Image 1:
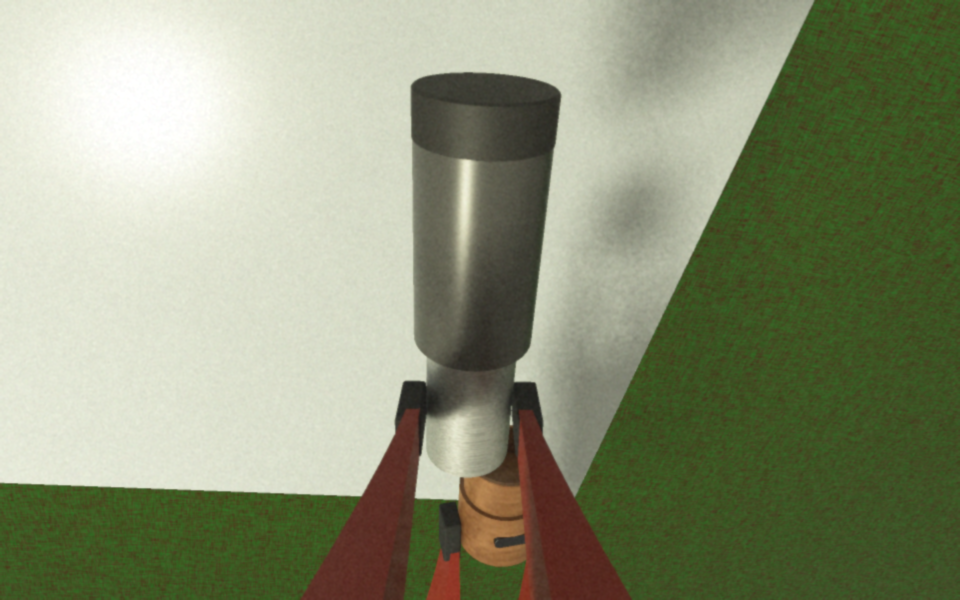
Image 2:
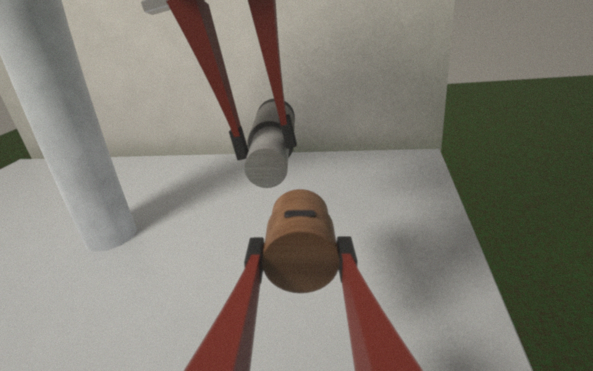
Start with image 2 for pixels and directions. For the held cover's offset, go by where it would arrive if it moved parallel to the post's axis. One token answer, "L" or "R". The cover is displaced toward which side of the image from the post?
R

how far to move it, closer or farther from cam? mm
closer, 14.4 mm

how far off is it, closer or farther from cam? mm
farther, 14.4 mm
